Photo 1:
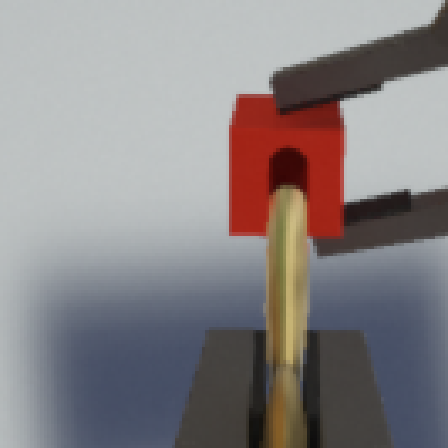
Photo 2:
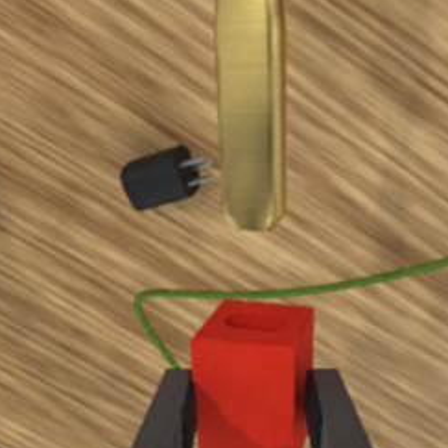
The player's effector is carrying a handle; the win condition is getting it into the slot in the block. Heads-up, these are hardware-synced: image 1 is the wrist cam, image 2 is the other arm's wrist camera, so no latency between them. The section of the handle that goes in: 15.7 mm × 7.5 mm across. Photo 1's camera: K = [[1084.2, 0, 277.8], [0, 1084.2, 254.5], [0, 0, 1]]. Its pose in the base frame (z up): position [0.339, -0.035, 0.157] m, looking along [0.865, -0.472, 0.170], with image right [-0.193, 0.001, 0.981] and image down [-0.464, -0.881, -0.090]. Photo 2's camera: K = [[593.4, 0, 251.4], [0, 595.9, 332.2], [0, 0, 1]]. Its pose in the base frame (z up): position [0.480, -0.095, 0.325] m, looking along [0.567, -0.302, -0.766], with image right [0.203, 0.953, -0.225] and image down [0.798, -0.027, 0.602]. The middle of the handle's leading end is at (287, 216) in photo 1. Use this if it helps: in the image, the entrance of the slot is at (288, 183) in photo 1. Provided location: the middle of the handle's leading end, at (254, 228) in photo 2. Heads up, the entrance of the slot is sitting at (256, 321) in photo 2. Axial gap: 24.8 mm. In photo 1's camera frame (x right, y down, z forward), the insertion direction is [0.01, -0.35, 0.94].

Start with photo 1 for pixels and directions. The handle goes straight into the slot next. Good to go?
Yes. It's lined up and straight, so guide it straight in.
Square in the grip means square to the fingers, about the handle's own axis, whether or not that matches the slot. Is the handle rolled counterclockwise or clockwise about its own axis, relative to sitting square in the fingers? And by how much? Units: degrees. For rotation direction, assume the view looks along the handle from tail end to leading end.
0°
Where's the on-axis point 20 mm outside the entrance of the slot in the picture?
(287, 209)
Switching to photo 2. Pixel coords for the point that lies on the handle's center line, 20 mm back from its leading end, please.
(252, 142)
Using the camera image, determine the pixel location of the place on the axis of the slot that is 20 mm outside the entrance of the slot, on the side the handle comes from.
(254, 247)
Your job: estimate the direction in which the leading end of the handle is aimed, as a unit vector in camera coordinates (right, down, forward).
[0.02, 0.90, 0.43]
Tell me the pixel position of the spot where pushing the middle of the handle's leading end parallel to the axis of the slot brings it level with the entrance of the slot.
(256, 321)
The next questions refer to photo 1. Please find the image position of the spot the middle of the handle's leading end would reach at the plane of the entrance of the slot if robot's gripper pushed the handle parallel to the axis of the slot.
(288, 183)
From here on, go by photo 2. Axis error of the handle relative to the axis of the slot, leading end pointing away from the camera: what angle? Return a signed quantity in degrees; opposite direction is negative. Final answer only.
0
